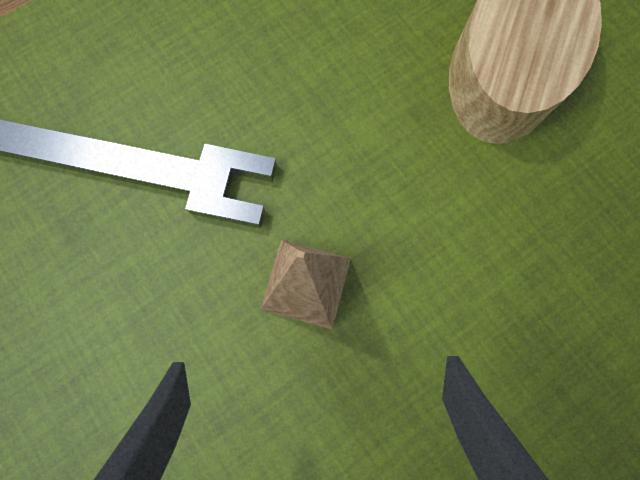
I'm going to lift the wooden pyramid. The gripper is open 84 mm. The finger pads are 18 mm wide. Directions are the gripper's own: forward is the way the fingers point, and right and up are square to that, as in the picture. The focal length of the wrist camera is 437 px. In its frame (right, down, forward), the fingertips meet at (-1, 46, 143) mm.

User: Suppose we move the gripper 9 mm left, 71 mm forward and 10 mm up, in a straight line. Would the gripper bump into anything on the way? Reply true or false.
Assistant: false

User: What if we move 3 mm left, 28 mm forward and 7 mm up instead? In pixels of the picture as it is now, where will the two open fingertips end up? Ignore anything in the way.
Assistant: (196, 320) and (416, 315)

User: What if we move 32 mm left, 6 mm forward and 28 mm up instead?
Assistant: (79, 301) and (347, 295)

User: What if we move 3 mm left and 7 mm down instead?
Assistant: (182, 402) and (434, 396)

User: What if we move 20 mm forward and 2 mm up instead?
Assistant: (201, 341) and (429, 336)
